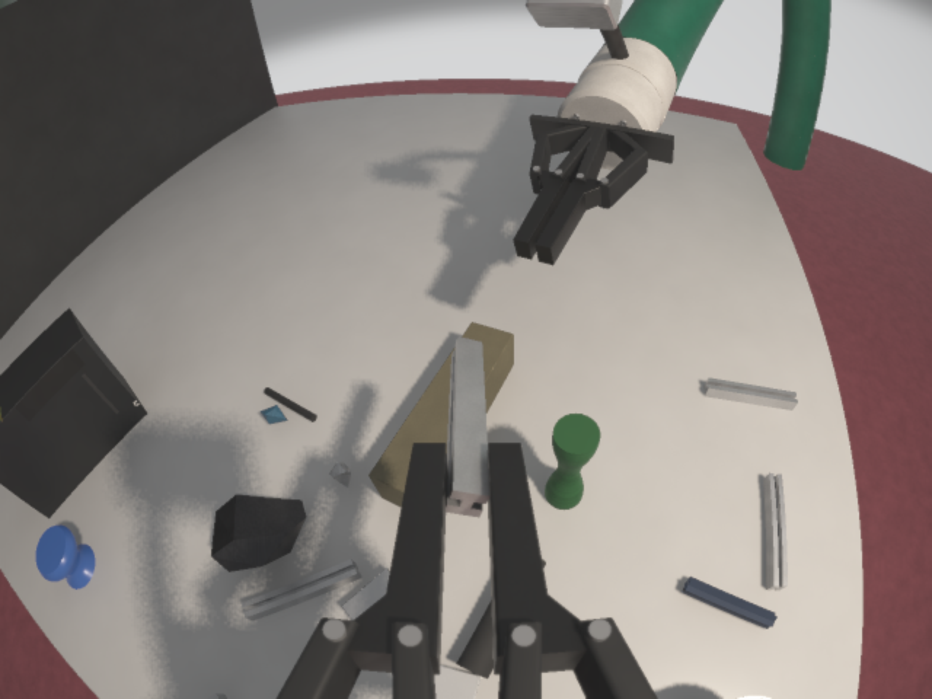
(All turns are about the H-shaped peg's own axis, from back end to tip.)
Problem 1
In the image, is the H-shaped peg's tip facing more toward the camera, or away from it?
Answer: away
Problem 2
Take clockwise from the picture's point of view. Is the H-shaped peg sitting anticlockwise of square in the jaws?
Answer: no
